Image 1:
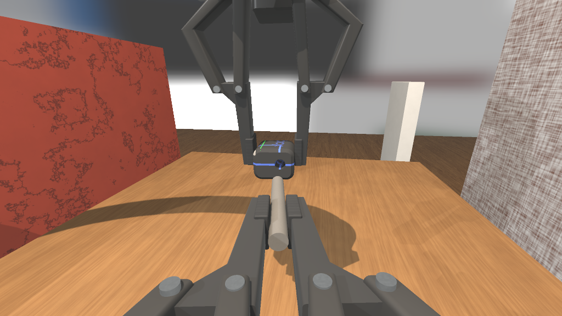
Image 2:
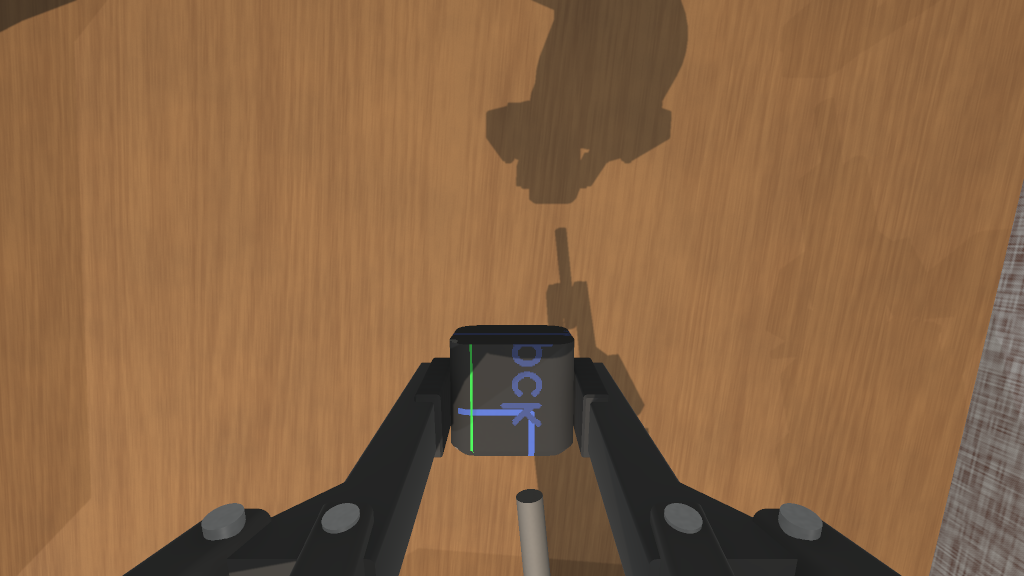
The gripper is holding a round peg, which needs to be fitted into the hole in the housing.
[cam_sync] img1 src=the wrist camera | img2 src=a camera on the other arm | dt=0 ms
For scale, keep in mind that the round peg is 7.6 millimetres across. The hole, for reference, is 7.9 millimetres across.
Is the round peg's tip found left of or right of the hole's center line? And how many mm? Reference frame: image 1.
1.2 mm right

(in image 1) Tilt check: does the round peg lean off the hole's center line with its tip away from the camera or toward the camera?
away

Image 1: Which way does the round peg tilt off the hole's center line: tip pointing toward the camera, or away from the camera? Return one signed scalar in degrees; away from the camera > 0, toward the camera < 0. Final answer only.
6

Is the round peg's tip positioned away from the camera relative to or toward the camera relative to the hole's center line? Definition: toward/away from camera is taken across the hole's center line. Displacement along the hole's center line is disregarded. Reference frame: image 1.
away

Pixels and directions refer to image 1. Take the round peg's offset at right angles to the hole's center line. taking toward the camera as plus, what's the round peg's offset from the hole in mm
-5.1 mm
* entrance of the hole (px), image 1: (279, 164)
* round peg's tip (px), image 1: (277, 181)
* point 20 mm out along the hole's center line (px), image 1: (277, 174)
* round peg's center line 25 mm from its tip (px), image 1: (277, 196)
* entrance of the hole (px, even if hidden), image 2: (530, 438)
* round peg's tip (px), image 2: (529, 495)
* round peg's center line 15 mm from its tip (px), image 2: (534, 547)
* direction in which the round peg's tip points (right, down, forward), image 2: [-0.10, -1.00, -0.02]
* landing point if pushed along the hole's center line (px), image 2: (529, 429)
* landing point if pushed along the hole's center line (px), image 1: (280, 171)

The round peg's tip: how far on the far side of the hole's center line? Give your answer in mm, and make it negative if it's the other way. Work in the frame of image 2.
5.2

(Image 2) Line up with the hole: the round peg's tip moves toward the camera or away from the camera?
toward
